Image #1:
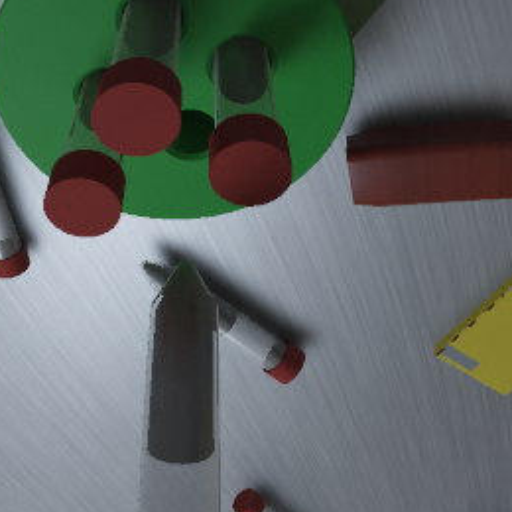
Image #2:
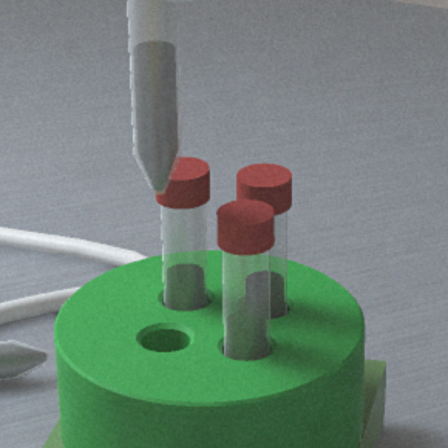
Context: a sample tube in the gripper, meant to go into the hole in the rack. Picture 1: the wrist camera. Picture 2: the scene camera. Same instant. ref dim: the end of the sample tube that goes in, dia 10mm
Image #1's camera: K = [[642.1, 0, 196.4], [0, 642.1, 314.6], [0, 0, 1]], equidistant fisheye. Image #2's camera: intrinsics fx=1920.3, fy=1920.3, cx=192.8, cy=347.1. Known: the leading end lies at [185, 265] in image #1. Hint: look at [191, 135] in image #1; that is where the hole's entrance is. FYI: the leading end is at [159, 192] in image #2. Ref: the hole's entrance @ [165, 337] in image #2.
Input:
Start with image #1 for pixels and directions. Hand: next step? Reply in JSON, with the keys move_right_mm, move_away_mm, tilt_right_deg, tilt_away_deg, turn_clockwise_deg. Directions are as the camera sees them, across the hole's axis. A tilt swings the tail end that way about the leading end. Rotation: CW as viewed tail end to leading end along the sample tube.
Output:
{"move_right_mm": 0.2, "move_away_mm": -0.1, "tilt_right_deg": 0, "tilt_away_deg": 0, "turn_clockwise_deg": 0}
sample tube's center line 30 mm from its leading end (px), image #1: [180, 437]
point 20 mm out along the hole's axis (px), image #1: [188, 201]
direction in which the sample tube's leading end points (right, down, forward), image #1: [0.01, -0.78, 0.63]
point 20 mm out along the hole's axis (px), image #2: [162, 255]
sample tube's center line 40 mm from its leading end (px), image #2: [152, 10]
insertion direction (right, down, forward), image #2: [0.03, 0.86, 0.51]
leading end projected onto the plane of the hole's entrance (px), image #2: [164, 336]
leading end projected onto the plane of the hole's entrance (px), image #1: [190, 135]
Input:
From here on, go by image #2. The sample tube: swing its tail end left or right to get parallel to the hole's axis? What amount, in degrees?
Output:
0°
